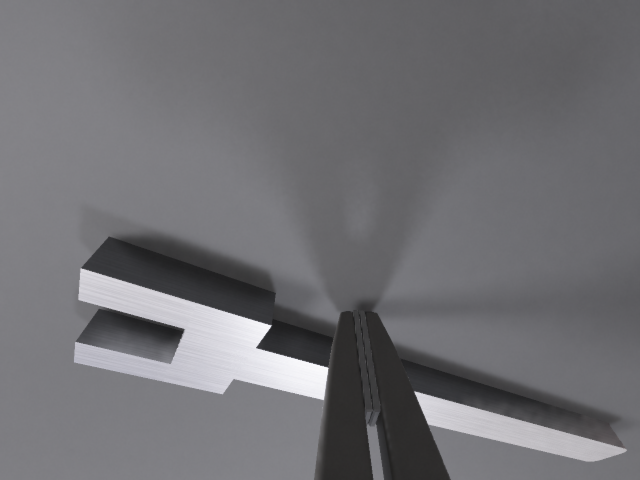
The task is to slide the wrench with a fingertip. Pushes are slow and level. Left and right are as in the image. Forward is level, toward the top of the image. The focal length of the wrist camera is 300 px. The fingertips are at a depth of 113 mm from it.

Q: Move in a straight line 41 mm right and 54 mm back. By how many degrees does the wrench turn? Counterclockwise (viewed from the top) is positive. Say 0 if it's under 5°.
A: 0
